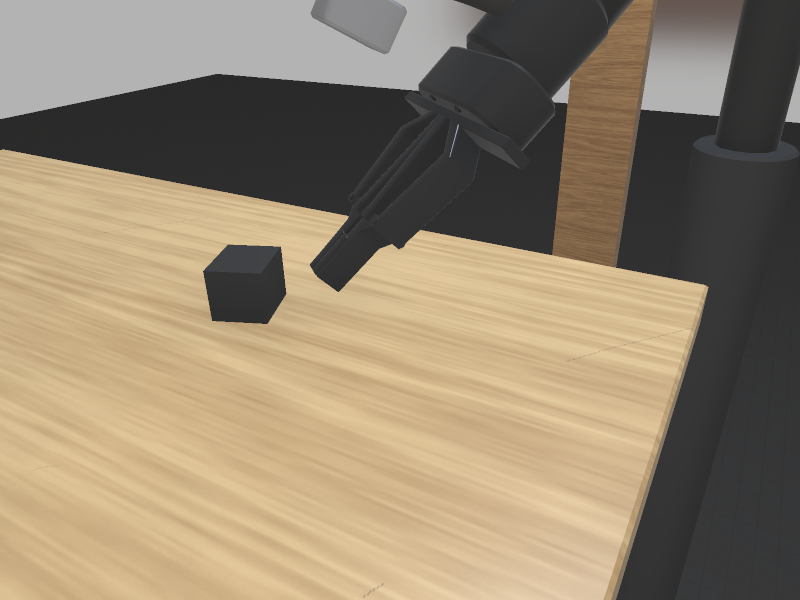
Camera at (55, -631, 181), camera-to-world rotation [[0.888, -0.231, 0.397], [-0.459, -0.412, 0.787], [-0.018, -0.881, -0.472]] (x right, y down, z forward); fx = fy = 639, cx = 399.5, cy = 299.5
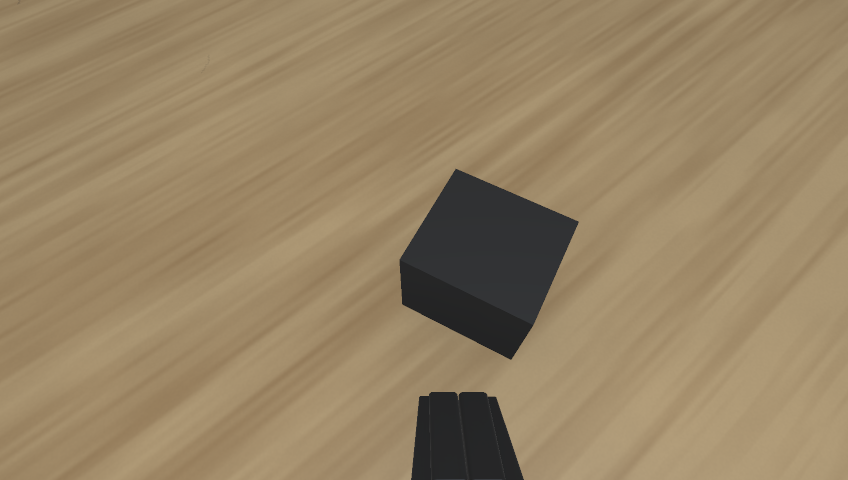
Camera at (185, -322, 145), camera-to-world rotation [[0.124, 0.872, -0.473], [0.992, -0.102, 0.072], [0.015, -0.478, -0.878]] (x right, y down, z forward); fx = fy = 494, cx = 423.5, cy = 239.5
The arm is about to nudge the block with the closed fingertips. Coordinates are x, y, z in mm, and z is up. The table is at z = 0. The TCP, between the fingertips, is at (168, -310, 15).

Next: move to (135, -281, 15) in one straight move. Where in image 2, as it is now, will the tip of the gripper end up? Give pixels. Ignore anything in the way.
(536, 290)

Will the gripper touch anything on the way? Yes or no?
Yes

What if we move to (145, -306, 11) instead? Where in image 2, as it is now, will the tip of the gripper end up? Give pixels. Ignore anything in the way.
(454, 340)

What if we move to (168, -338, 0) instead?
(347, 447)

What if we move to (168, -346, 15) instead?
(308, 445)

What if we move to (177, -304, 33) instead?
(497, 455)
